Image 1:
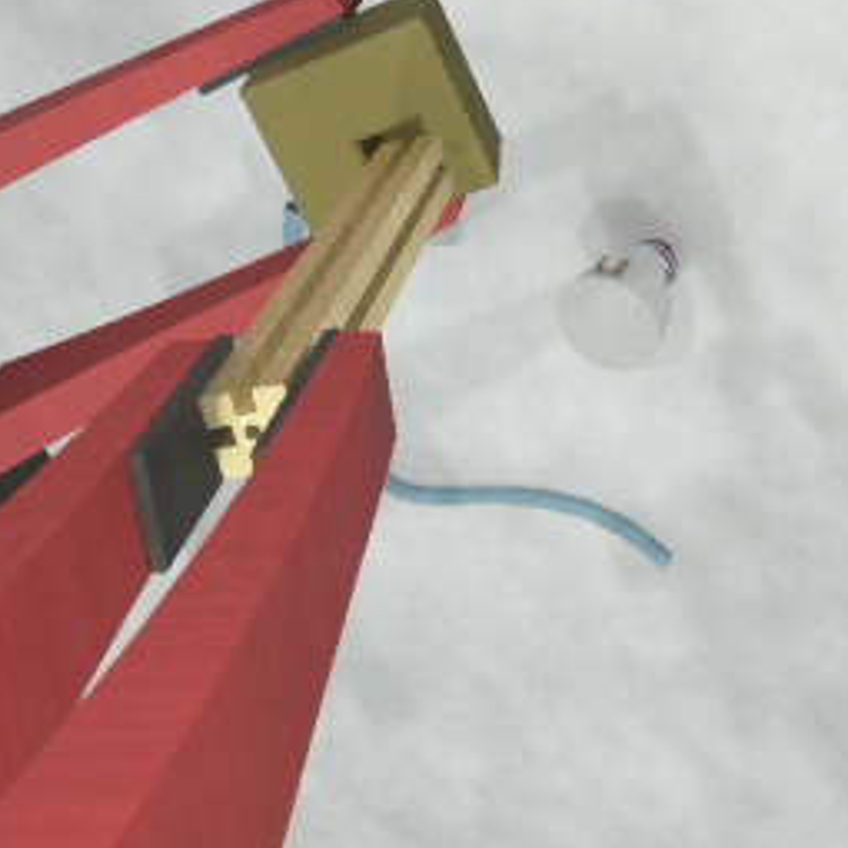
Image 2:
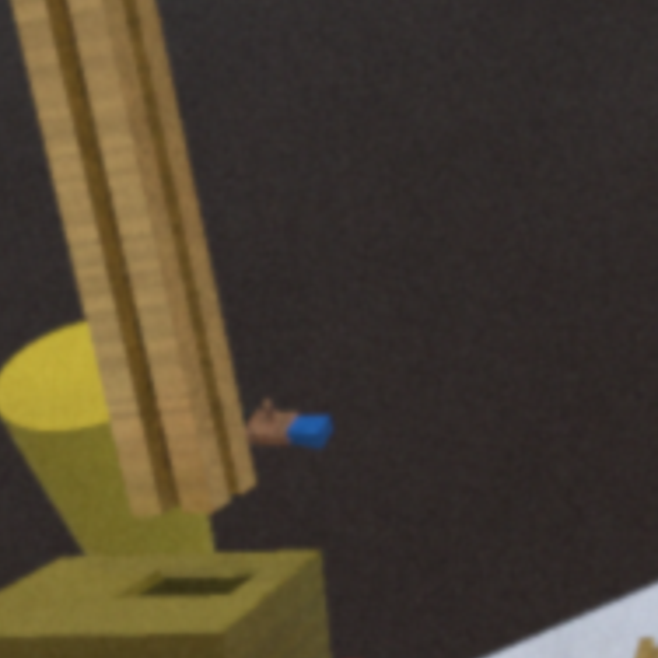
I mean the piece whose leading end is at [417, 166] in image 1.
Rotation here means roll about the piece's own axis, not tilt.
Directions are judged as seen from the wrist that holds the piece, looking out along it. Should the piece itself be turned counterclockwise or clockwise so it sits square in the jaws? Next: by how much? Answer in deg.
Clockwise, 7°
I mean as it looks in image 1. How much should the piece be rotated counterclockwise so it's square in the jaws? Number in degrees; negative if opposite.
-7
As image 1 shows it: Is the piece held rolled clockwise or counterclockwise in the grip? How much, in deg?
Counterclockwise, 7°
